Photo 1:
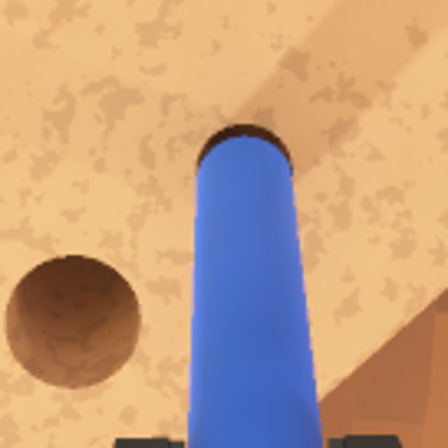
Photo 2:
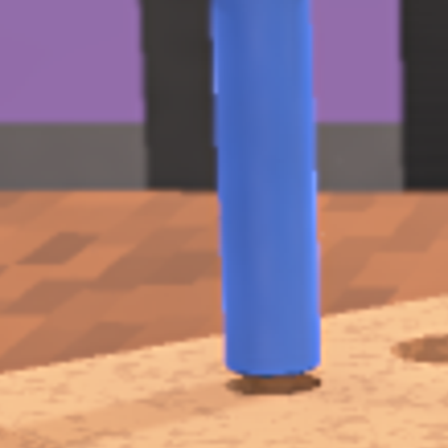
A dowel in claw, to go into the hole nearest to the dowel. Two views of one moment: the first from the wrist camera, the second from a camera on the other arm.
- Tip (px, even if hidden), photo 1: (244, 181)
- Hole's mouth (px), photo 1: (244, 171)
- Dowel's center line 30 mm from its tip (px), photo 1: (251, 354)
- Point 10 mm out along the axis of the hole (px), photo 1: (246, 219)
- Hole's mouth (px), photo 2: (273, 383)
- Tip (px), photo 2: (273, 367)
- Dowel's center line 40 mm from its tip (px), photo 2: (261, 16)
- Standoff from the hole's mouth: 1.9 mm
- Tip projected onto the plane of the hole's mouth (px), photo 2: (273, 383)
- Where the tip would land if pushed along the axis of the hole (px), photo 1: (244, 172)

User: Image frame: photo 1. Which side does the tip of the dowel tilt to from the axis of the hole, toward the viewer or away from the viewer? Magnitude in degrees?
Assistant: 0°
